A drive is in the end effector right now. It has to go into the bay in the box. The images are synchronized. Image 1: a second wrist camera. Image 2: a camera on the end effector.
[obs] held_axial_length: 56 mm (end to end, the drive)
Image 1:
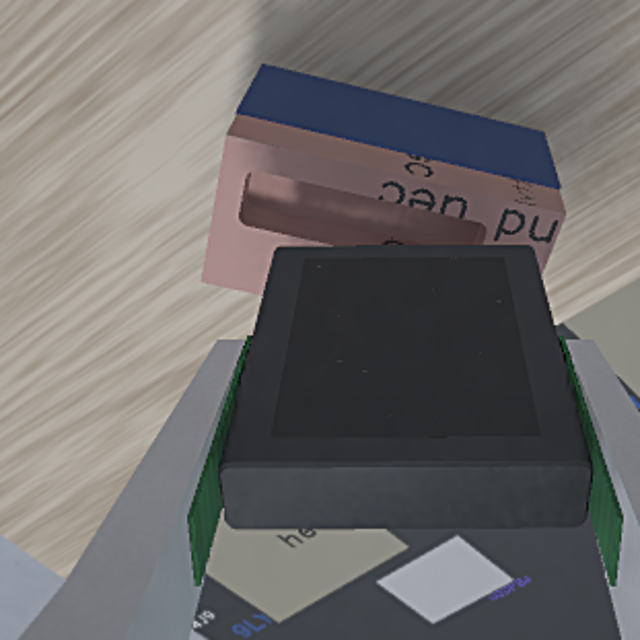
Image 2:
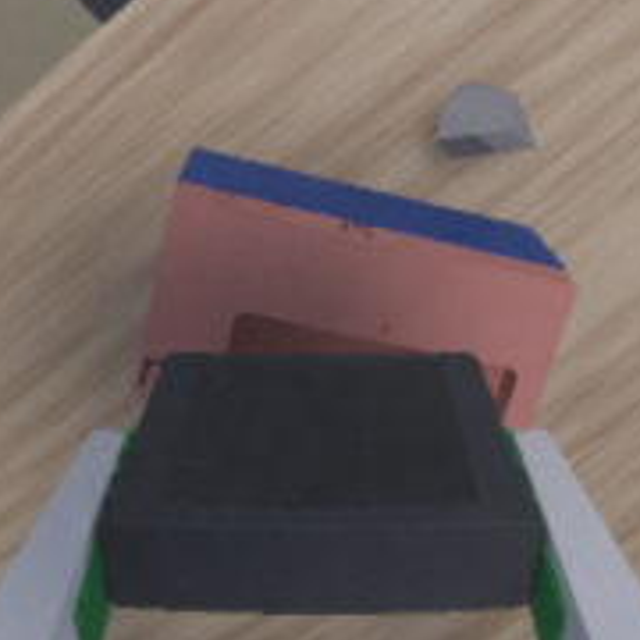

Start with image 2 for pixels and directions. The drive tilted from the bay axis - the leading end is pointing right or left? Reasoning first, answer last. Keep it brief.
Leading end at (321, 389)
50 mm back along its center line: (319, 547)
If it were straight, that would be at (332, 549)
The difference has a component of 12.8 px left
At about 7.54 px/mm, that's 12.8 / 7.54 = 1.7 mm
Its tail end leans asin(1.7 / 50) = 2° that way, so its leading end points right
Final answer: Right

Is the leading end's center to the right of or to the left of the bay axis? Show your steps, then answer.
Leading end at (321, 389), bay at (371, 377)
Gap along the axis ≈ 12.8 mm
Pushed straight in, it lands at (319, 361)
Its miss has a component of 49.9 px left
Scale that way ≈ 5.18 px/mm
Offset = 49.9 / 5.18 = 9.6 mm
Final answer: Left

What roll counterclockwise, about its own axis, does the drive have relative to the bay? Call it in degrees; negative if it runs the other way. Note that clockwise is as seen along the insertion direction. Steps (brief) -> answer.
Across its leading end, its midline runs from (168, 387) to (474, 387)
Matched to the bay, that would run from (170, 353) to (467, 421)
So it's rolled about 14° counterclockwise
Final answer: 14

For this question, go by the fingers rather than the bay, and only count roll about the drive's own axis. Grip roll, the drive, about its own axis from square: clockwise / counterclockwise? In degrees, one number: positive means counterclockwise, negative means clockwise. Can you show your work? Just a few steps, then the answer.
Across its leading end, its midline runs from (168, 387) to (474, 387)
Square in the fingers, that would run from (168, 387) to (474, 388)
So it's rolled about 0°
Final answer: 0

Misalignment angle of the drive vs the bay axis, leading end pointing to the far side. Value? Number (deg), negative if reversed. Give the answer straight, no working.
1

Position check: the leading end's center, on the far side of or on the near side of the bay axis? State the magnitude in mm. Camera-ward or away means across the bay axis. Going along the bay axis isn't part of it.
Near side, 4.9 mm

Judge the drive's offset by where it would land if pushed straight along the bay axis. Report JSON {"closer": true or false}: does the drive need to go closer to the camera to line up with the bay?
{"closer": false}
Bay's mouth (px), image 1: (362, 224)
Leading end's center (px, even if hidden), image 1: (404, 271)
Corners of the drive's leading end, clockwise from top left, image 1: (275, 246), (532, 245), (528, 295), (280, 297)
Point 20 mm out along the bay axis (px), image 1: (354, 277)
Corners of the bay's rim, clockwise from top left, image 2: (235, 309), (520, 370), (497, 436), (218, 380)
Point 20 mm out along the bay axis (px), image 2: (380, 424)
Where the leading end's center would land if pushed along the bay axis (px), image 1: (406, 237)

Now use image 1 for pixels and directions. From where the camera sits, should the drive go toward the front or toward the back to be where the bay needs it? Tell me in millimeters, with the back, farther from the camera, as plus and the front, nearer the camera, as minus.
-2.6 mm
